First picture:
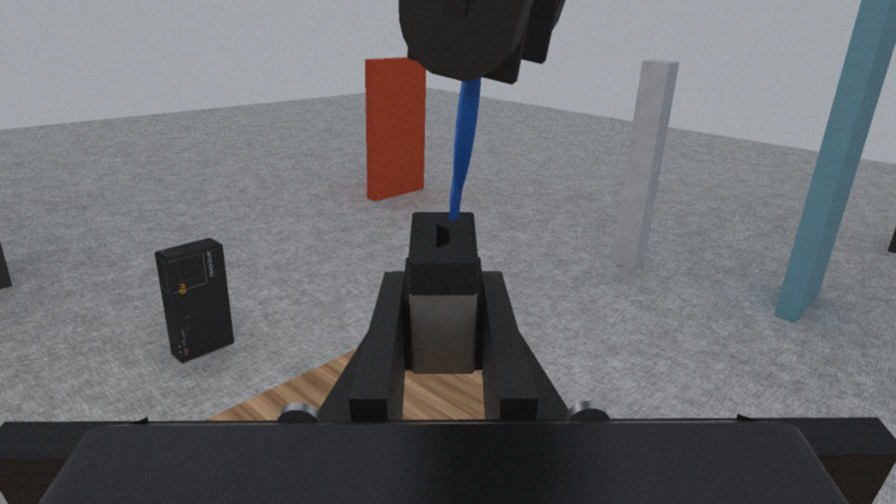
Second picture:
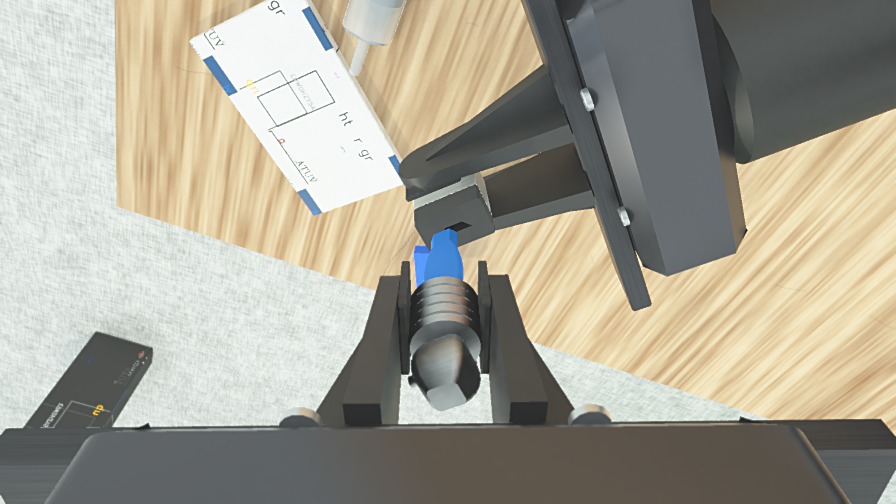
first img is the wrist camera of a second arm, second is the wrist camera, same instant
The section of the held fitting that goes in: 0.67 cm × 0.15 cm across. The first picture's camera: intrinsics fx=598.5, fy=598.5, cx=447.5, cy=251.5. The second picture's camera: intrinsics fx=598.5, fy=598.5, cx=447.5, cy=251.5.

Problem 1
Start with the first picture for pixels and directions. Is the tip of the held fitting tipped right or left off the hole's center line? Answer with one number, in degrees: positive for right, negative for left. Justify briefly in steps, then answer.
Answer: Tip at (453, 212)
20 mm back along its center line: (469, 99)
If it were straight, that would be at (454, 98)
The difference has a component of 14.5 px right
At about 6.46 px/mm, that's 14.5 / 6.46 = 2.2 mm
Its tail end leans asin(2.2 / 20) = 6° that way, so its tip points left
So: -6

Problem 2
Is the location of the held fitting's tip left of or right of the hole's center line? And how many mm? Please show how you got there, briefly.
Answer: Tip at (453, 212), hole at (443, 235)
Gap along the axis ≈ 3.0 mm
Pushed straight in, it lands at (453, 227)
Its miss has a component of 10.4 px right
Scale that way ≈ 5.77 px/mm
Offset = 10.4 / 5.77 = 1.8 mm
So: Right, 1.8 mm

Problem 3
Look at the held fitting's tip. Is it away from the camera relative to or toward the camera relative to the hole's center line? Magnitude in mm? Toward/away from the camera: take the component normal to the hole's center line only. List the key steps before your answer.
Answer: The first picture: tip at (453, 212), hole at (443, 235)
The second picture: tip at (442, 233), hole at (455, 228)
Let g be the gap along the axis, d the offset away from the first picture's camera, and s the offset to the right in the first picture
s ≈ 1.8 mm
In the first picture it looks 4.0 mm out along the axis: 0.86 g + 0.5 d - 0.01 s = 4.0
In the second picture it looks -3.2 mm across the axis (right is positive): -0.96 d - 0.29 s = -3.2
Solving: g = 3.1 mm, d = 2.8 mm
So: Away, 2.8 mm
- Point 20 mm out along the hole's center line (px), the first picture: (442, 123)
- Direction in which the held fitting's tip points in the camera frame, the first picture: [-0.11, 0.84, 0.53]
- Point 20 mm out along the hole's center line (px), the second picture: (461, 280)
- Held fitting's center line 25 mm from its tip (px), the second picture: (444, 294)
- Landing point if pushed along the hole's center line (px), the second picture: (441, 226)

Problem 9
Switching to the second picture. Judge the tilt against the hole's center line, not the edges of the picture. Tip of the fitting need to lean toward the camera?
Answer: Yes

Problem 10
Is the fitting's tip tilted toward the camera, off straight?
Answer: No.
